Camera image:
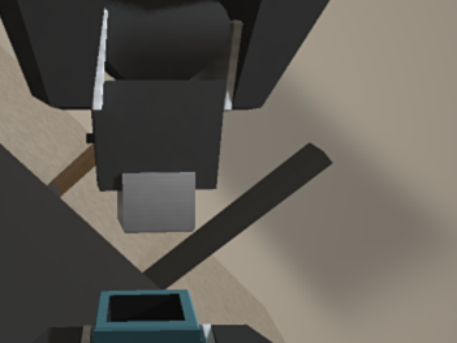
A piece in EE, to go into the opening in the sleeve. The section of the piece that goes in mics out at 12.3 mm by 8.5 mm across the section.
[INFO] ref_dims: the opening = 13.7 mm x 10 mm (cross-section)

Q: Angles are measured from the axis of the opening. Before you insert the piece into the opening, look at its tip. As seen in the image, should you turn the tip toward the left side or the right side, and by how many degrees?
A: The right side, 3 degrees

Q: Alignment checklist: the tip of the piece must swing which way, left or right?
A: right

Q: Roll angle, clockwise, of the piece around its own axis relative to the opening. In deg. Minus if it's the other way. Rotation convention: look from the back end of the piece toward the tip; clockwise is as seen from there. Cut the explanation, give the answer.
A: -9

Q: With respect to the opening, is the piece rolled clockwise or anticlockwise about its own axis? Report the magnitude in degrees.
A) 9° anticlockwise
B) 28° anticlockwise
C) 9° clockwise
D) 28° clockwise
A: A

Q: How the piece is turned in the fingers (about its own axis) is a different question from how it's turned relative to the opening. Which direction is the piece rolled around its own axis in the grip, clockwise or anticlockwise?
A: clockwise

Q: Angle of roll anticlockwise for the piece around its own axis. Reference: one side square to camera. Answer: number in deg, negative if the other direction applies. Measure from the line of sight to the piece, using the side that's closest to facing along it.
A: 11

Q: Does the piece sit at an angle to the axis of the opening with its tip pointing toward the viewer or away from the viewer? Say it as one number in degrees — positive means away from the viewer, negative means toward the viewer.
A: -4
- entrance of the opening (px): [144, 307]
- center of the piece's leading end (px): [154, 226]
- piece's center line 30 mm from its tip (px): [154, 57]
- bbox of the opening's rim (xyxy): [106, 293, 185, 322]
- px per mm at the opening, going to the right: 5.4
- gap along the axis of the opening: 15.5 mm
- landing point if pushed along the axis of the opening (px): [158, 307]
